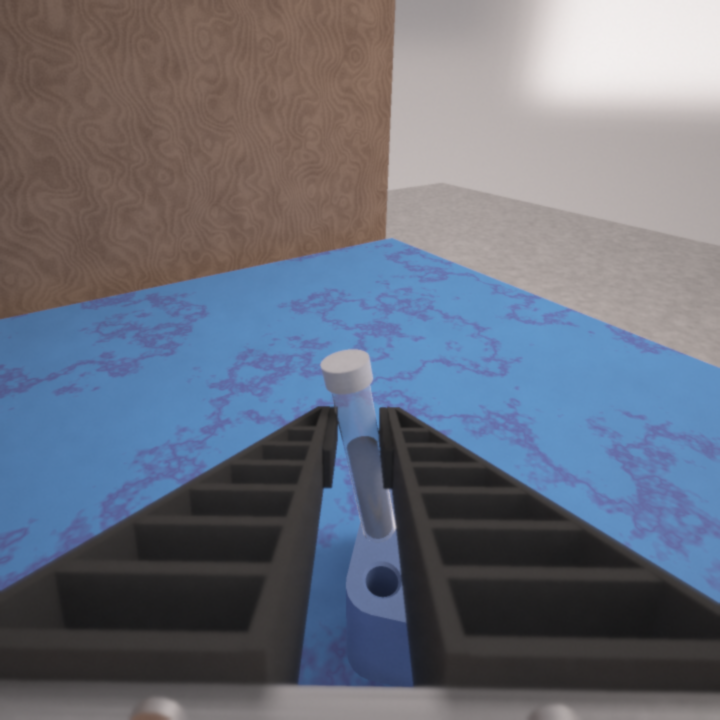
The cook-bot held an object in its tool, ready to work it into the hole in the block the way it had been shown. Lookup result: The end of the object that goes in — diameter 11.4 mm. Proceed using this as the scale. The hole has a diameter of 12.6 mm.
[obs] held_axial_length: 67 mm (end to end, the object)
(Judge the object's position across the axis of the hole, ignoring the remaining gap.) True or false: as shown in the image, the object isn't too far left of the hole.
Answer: False

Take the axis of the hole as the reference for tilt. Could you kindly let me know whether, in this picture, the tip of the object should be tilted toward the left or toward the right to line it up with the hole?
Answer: The tip should be tilted toward the left.

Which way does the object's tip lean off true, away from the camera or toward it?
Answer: Toward

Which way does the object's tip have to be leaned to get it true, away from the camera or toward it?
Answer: Away

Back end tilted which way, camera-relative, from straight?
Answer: Away from the camera.
